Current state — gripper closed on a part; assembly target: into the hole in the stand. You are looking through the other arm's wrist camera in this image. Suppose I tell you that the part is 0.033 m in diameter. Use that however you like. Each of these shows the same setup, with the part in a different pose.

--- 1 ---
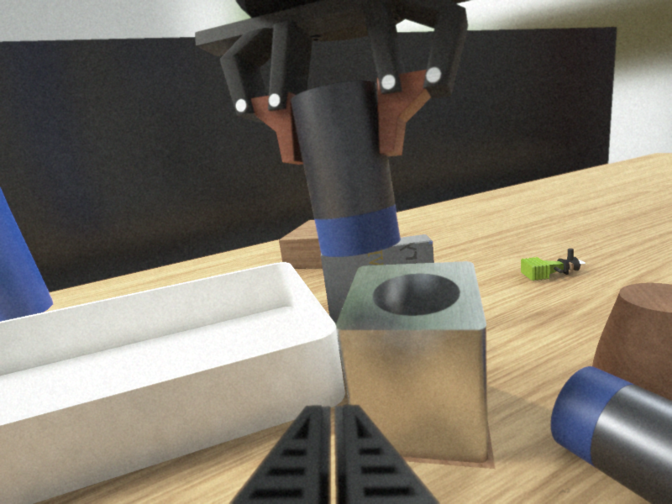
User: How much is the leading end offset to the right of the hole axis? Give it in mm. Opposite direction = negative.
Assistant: -19.9

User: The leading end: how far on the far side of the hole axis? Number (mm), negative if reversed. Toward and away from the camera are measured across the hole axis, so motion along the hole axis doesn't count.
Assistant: +7.3

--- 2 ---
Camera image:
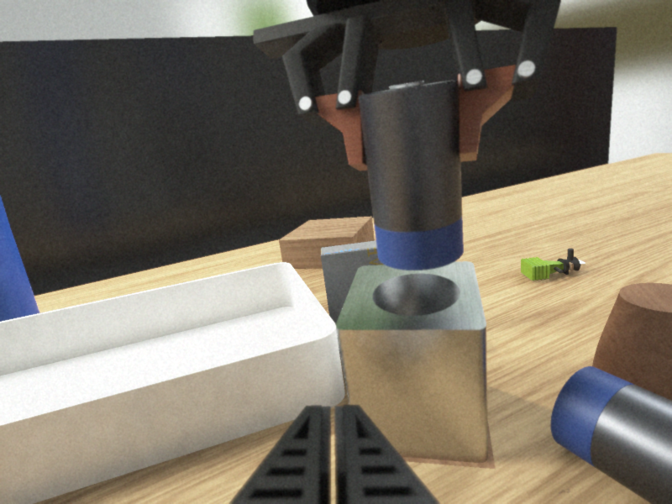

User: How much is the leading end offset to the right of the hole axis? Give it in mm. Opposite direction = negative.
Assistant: +3.1

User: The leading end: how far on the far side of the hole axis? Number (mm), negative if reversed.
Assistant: +1.9

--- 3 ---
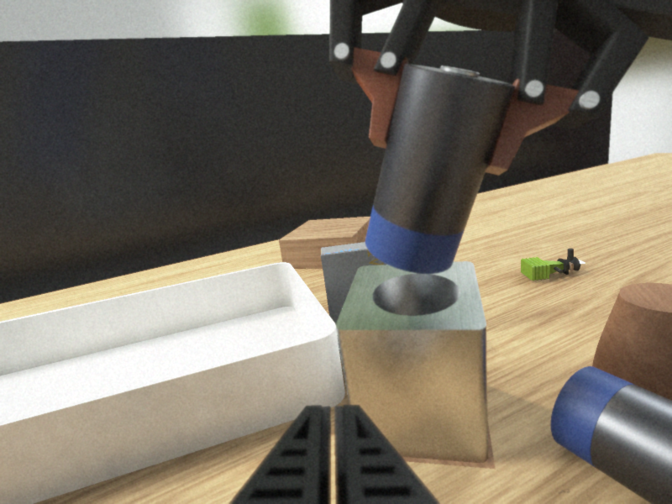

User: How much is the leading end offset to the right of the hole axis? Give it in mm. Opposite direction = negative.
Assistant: -1.2

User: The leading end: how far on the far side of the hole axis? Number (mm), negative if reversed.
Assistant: -6.7
